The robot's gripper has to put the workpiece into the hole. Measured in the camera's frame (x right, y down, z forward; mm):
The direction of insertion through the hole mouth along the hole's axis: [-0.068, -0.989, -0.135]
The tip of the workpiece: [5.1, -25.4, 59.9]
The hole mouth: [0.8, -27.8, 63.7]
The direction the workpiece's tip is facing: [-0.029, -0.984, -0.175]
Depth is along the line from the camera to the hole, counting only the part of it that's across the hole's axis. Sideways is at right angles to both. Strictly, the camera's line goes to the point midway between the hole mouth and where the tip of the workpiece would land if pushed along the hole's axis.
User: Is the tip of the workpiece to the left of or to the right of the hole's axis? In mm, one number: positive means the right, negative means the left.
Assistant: 4.4

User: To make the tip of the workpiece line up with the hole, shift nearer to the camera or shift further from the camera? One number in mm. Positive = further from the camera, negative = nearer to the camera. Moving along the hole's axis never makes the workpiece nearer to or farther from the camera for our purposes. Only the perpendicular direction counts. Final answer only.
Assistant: 3.8

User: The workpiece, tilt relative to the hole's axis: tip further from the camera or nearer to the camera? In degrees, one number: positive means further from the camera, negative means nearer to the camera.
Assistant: -2.2

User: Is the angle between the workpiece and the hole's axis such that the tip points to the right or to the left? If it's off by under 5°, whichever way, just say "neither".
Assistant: neither
